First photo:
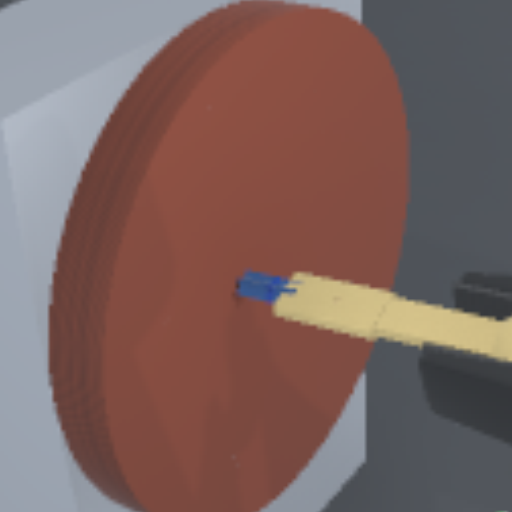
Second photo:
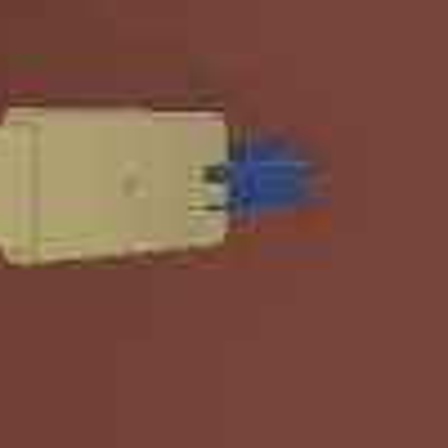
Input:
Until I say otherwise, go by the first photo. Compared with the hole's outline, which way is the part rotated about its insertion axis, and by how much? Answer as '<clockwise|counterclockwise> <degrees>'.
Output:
counterclockwise 18
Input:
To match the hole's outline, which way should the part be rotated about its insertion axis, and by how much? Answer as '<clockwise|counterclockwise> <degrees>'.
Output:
clockwise 18
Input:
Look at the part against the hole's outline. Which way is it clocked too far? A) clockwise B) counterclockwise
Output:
B
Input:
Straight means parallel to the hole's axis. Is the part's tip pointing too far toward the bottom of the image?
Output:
Yes
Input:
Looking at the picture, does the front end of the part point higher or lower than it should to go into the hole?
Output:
lower
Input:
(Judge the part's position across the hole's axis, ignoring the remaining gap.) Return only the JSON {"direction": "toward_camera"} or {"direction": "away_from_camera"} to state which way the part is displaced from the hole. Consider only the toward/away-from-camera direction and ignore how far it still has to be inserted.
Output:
{"direction": "toward_camera"}
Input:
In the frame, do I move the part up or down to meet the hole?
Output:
down
